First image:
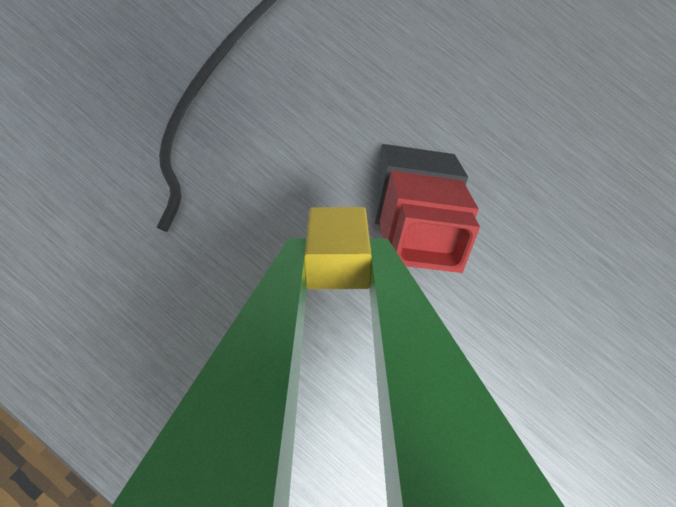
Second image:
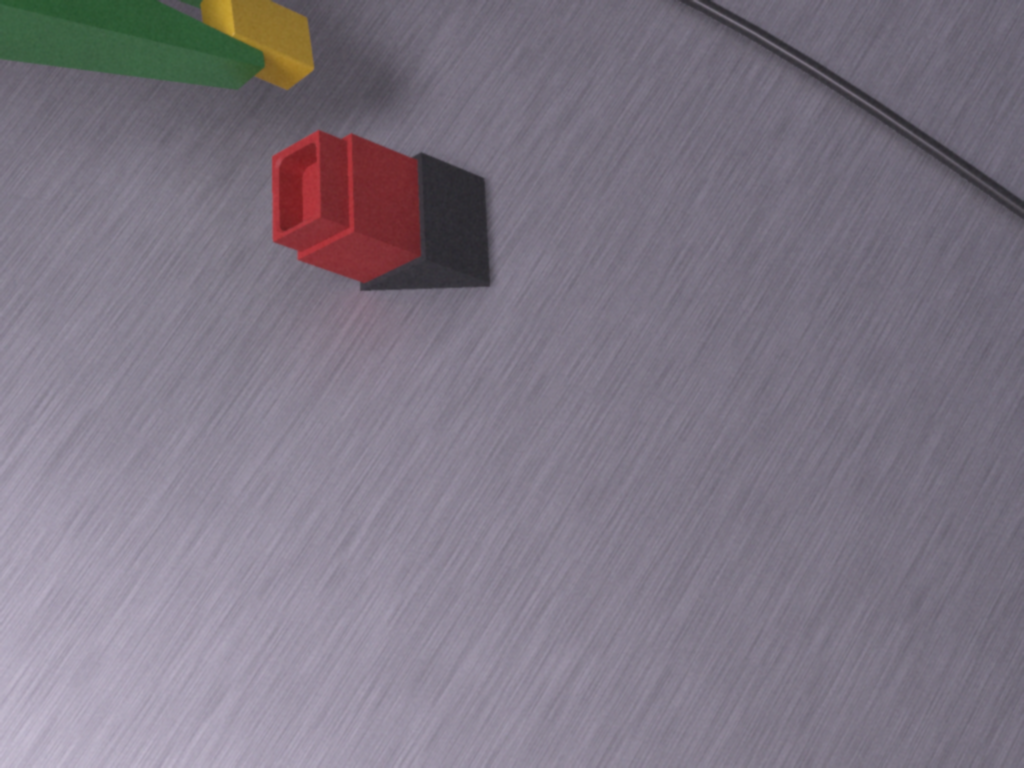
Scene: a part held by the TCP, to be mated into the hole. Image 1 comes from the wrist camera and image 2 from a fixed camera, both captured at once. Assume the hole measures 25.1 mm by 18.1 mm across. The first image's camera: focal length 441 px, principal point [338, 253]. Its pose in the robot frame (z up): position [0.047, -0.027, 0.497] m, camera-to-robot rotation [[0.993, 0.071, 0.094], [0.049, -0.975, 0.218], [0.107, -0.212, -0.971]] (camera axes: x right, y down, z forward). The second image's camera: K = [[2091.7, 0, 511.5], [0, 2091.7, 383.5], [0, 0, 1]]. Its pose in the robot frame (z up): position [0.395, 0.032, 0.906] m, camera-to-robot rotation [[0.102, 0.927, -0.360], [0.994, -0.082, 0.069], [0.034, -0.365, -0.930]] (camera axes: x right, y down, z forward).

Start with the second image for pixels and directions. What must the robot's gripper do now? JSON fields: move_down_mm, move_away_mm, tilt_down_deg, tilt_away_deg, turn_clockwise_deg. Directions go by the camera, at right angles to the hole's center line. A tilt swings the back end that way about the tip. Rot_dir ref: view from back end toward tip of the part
{"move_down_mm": 37.7, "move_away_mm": -17.1, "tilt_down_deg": 0, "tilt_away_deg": 1, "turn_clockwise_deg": 8}
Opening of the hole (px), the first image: [435, 246]
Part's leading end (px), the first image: [337, 223]
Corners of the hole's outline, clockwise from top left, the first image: [410, 222], [473, 231], [459, 268], [399, 261]
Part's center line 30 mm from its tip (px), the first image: [338, 270]
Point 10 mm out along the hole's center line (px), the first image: [440, 260]
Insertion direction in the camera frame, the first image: [0.00, -0.56, 0.83]
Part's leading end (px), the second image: [297, 53]
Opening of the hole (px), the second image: [295, 186]
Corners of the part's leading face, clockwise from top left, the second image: [279, 38], [307, 15], [315, 69], [286, 91]
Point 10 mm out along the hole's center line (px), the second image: [270, 176]
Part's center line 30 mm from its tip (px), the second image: [220, 19]
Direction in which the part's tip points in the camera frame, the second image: [0.69, 0.23, 0.69]
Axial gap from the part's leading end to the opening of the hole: 6 mm
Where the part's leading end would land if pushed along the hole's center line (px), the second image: [310, 59]
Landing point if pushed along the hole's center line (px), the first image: [337, 215]
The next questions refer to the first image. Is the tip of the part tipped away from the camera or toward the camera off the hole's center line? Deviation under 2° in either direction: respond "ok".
ok
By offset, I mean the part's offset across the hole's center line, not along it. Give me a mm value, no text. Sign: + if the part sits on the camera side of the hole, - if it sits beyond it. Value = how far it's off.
22
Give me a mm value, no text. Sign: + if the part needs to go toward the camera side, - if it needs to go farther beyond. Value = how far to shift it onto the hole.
-22
